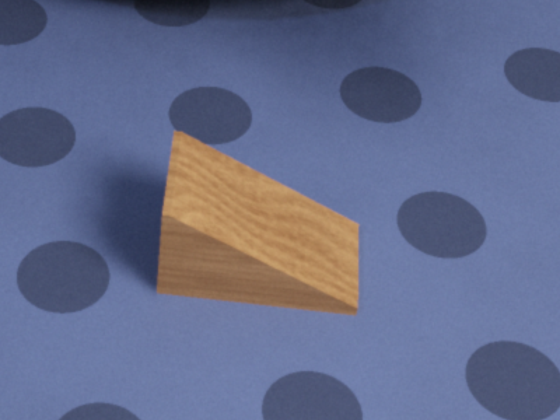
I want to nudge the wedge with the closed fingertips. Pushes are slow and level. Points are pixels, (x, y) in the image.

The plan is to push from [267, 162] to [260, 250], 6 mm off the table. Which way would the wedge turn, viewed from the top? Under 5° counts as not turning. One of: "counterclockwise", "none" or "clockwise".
clockwise
